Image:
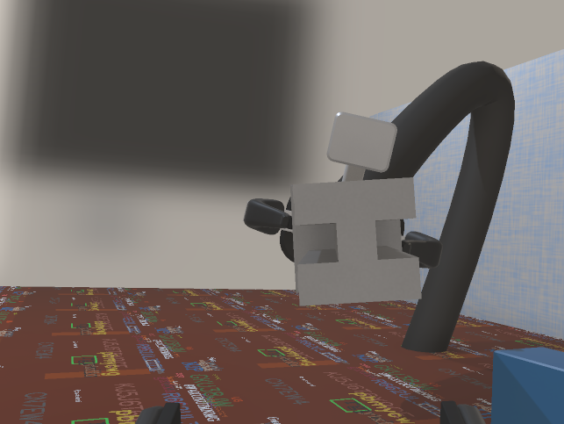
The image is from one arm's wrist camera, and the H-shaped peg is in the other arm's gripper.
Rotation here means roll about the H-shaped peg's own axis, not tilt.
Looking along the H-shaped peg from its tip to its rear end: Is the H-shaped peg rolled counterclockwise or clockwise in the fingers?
counterclockwise

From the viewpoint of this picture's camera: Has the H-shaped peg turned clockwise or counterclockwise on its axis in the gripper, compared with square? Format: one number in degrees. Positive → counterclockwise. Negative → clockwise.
16

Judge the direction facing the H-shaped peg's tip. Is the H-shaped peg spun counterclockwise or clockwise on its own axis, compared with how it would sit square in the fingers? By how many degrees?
16° counterclockwise
